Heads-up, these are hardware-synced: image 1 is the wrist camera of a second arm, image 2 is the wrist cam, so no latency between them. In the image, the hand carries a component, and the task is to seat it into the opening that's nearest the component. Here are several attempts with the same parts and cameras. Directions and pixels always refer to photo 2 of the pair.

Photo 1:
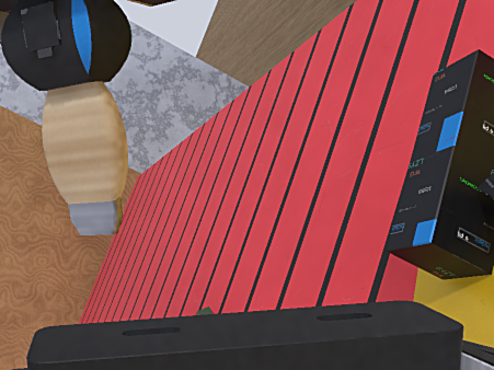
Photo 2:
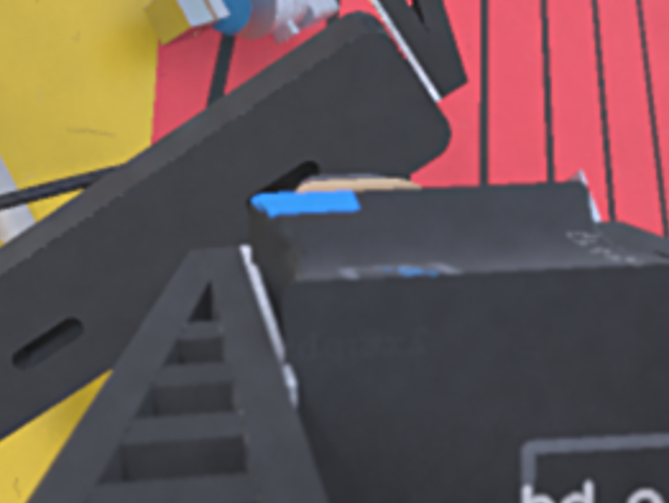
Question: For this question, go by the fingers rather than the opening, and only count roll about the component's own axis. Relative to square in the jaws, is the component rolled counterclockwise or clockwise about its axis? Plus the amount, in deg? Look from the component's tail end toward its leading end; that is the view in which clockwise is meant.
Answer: clockwise, 1°
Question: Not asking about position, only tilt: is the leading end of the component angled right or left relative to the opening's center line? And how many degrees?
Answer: left, 5°
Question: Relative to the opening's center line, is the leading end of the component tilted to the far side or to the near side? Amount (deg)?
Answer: far side, 3°
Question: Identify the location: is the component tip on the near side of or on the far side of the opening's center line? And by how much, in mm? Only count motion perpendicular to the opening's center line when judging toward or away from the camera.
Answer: near side, 6.5 mm
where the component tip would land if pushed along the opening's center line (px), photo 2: x=324, y=133
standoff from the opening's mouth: 21.5 mm

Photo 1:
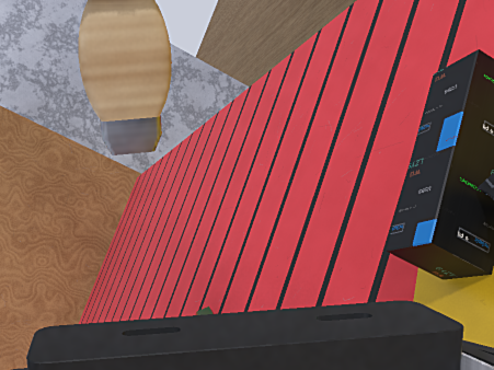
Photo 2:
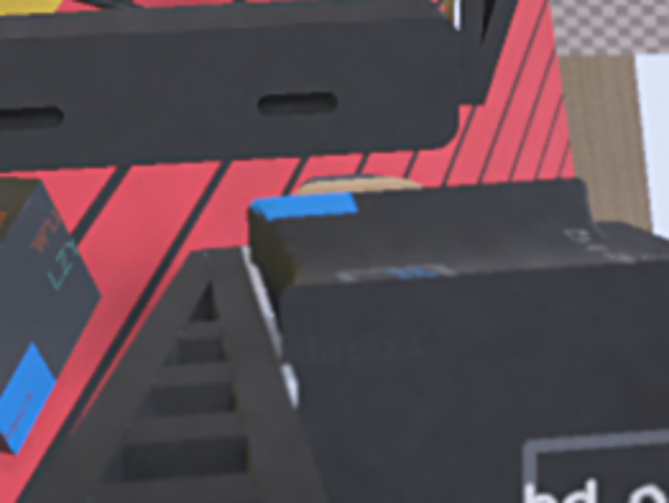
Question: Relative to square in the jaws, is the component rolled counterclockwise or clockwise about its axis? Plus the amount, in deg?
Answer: 0°
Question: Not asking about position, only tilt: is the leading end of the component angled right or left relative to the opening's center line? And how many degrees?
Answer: left, 4°
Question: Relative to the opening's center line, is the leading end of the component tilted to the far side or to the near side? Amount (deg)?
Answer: far side, 6°
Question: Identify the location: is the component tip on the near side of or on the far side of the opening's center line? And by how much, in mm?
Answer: near side, 0.7 mm
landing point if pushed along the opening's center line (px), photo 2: x=310, y=95
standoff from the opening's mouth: 36.3 mm
